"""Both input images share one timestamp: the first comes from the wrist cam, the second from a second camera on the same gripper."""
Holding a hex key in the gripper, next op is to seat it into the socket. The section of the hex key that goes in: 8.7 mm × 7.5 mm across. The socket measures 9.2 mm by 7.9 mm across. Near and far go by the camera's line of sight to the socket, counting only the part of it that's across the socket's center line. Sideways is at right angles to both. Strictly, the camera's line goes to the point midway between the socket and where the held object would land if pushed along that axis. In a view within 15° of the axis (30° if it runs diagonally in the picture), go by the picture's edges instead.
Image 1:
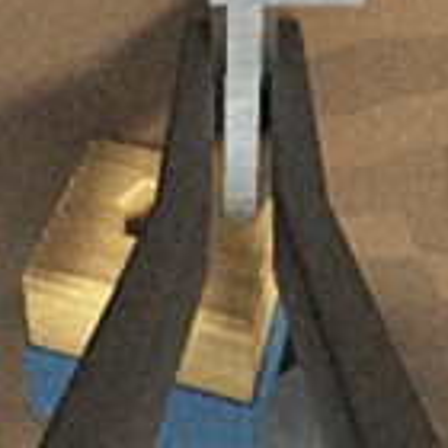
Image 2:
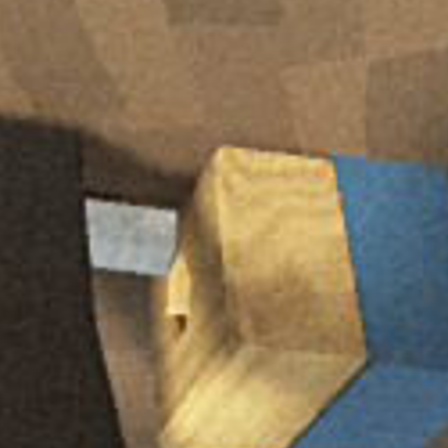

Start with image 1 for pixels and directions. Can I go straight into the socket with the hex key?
No. Turn the hex key 15° clockwise, as seen from its back end. Shift the hex key 13.0 mm left and 3.7 mm to the far side. Then guide it straight in.
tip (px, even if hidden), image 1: (239, 202)
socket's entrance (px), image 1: (150, 209)
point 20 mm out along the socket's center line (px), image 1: (145, 110)
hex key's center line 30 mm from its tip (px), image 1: (243, 43)
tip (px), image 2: (170, 237)
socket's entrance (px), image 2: (178, 297)
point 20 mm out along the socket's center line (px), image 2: (28, 279)
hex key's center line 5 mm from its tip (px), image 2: (131, 232)
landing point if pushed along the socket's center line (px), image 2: (208, 242)
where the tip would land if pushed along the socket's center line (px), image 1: (239, 225)
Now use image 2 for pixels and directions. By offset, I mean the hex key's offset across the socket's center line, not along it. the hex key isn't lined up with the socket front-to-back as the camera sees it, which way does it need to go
back, away from the camera
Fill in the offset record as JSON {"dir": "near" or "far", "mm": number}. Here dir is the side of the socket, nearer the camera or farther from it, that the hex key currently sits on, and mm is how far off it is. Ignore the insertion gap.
{"dir": "near", "mm": 11.7}
